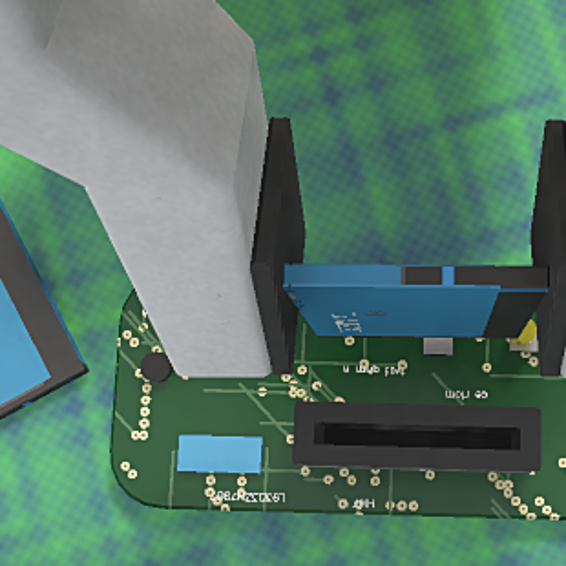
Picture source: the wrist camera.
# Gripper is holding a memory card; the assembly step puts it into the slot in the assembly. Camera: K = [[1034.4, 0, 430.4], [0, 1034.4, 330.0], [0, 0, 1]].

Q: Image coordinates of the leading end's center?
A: (418, 329)
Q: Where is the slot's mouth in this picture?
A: (417, 436)
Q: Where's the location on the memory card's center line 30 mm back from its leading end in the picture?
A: (416, 279)
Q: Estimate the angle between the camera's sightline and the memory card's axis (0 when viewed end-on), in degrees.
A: 9°
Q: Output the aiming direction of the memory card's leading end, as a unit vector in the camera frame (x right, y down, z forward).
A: [-0.01, 0.15, 0.99]
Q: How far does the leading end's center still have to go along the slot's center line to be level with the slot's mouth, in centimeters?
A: Unclear from nearly end-on: probably 0.00 to 0.40 cm. A side view would settle it.
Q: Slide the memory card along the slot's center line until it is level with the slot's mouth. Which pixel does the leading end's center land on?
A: (418, 329)
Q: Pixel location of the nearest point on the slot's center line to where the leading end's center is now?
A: (417, 436)
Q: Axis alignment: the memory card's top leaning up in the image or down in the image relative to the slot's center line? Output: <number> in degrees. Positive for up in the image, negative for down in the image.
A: 0
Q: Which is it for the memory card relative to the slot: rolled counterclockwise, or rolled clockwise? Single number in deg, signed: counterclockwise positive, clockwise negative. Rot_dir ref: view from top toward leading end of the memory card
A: +1
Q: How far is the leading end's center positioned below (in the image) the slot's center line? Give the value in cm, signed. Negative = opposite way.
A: -1.28
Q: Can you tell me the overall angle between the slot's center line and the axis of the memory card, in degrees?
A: 0°
